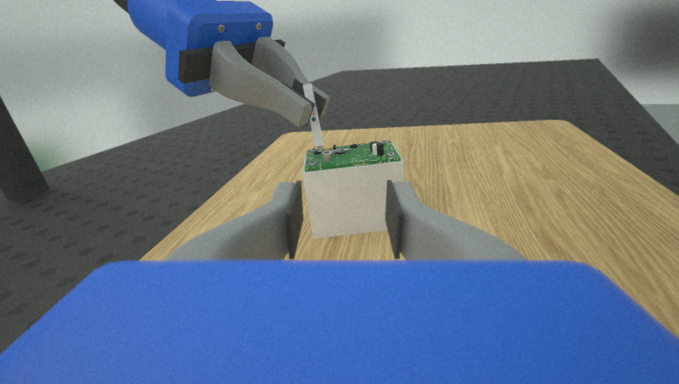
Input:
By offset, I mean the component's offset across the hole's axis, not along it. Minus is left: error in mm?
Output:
-4.1 mm

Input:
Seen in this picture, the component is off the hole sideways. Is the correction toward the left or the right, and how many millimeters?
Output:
Toward the right, 4.1 mm

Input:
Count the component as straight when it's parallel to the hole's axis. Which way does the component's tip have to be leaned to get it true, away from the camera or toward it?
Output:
Away

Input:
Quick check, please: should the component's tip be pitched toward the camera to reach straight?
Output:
No

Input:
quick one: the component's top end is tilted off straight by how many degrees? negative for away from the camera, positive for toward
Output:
-9°

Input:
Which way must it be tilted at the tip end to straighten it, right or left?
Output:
left

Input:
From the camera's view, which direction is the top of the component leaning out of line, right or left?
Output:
Left

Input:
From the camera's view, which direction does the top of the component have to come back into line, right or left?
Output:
Right
